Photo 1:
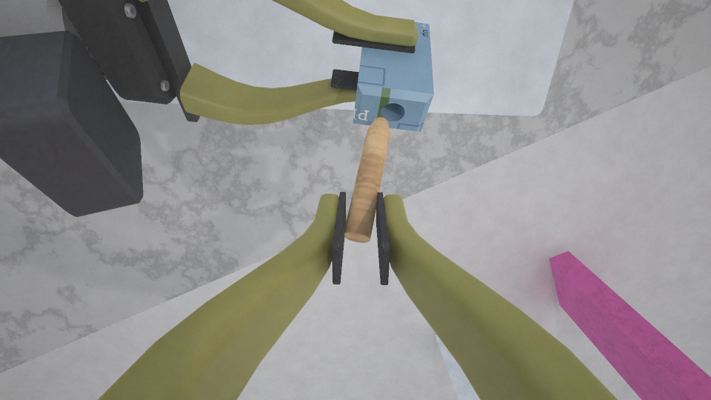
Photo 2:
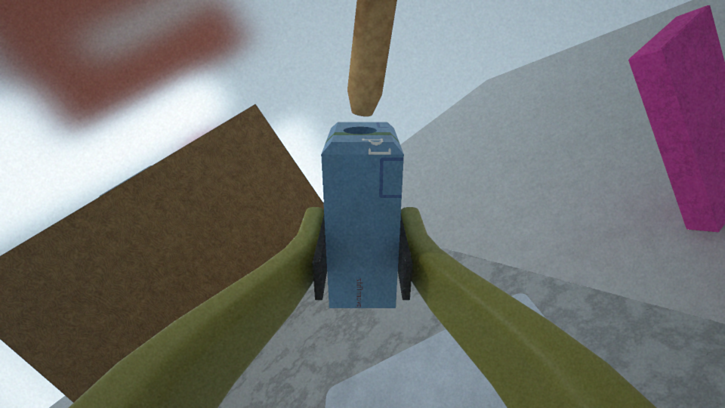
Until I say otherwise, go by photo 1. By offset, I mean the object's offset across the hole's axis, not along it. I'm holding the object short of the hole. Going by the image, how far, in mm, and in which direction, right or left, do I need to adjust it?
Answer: 4.5 mm, right

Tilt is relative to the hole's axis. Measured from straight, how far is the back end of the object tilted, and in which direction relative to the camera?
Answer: 7°, away from the camera

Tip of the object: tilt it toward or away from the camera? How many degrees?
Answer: Away, 7°

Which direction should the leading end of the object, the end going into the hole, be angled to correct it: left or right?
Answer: left
